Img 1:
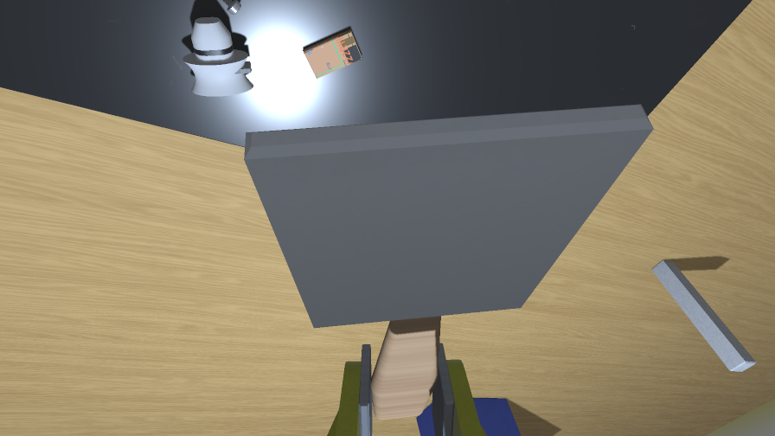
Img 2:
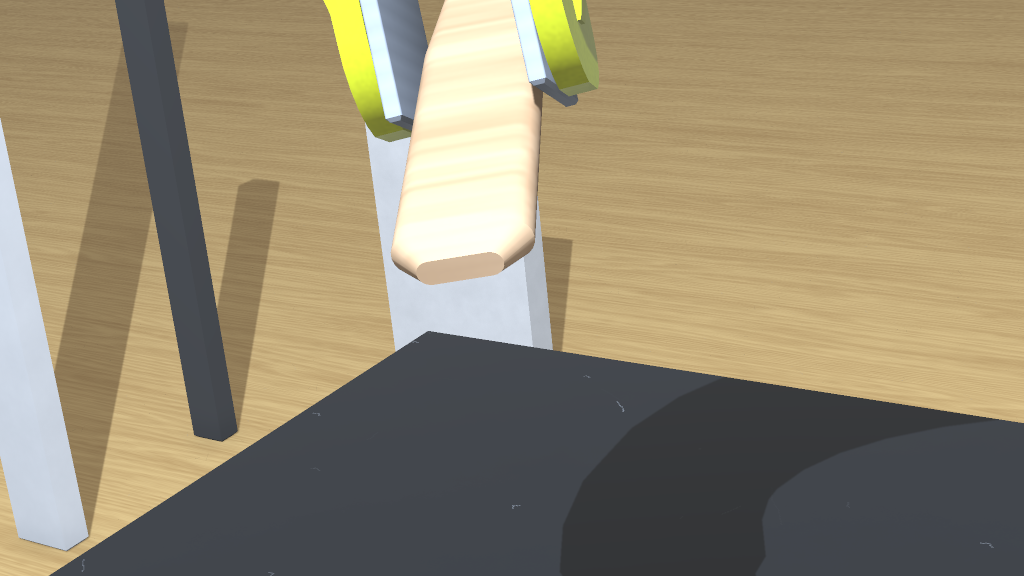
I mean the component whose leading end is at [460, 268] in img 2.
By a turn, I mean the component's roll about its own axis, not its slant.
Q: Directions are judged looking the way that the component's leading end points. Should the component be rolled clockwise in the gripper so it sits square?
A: yes

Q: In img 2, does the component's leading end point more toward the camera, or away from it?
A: toward

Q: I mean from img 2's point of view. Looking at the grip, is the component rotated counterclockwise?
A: no

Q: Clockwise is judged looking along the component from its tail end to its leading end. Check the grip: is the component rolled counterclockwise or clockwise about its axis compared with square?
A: counterclockwise

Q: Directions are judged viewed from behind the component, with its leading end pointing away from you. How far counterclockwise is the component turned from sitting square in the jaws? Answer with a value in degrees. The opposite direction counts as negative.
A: 5
